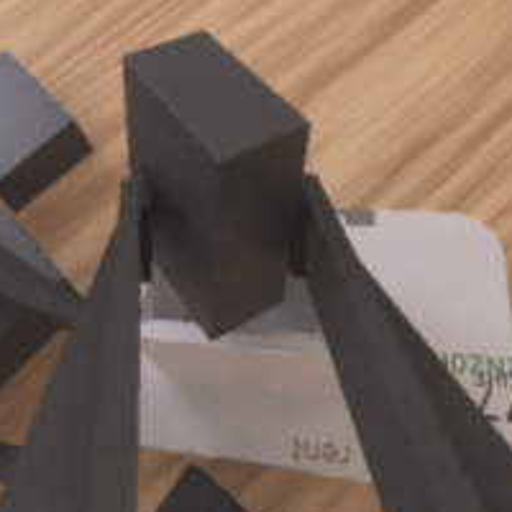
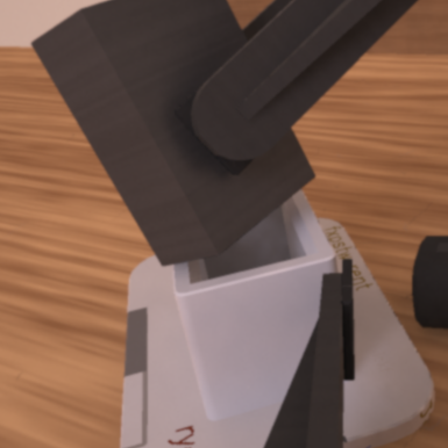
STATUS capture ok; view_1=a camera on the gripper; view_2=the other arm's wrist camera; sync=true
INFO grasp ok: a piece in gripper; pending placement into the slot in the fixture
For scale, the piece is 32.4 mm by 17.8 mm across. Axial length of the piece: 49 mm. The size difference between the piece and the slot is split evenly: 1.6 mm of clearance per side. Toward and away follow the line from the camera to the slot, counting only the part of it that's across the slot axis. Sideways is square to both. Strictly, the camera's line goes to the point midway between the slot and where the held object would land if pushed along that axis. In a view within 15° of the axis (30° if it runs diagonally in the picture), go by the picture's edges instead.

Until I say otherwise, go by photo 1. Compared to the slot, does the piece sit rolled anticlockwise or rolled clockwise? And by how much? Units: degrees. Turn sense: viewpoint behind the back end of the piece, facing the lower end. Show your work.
Across its lower end, its midline runs from (168, 282) to (238, 248)
Matched to the slot, that would run from (196, 300) to (211, 233)
So it's rolled about 47° clockwise
Final answer: Clockwise, 47°
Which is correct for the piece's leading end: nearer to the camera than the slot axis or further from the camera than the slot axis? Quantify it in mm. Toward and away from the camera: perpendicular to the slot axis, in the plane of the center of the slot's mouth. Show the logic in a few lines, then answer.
Photo 1: lower end at (204, 265), slot at (235, 274)
Photo 2: lower end at (243, 220), slot at (243, 225)
Let g be the gap along the axis, d the offset away from photo 1's camera, and s the offset to the right in photo 1
s ≈ -4.9 mm
In photo 1 it looks 4.7 mm out along the axis: 0.44 g + 0.9 d + 0.03 s = 4.7
In photo 2 it looks 1.0 mm out along the axis: 0.9 g - 0.26 d + 0.35 s = 1.0
Solving: g = 4.0 mm, d = 3.4 mm
Final answer: Further, 3.4 mm
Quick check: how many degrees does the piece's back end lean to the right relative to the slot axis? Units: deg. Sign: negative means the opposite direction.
+19
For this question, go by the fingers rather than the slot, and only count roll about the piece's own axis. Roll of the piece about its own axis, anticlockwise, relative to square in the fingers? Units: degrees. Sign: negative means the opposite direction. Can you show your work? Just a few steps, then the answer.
Across its lower end, its midline runs from (168, 282) to (238, 248)
Square in the fingers, that would run from (162, 266) to (245, 263)
So it's rolled about 28° anticlockwise
Final answer: +28
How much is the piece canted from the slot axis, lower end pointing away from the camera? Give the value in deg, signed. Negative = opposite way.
-6
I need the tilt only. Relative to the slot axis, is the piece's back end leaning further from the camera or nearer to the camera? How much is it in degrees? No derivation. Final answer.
Further, 6°
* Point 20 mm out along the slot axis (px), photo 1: (214, 232)
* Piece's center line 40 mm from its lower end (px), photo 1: (209, 123)
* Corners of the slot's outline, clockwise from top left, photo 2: (190, 203), (277, 184), (306, 250), (200, 276)
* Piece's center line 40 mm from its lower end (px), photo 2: (147, 43)
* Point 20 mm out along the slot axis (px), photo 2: (225, 140)
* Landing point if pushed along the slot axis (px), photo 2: (246, 237)
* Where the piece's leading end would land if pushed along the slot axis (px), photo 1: (208, 272)
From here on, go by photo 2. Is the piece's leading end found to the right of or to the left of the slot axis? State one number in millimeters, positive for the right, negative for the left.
+0.2
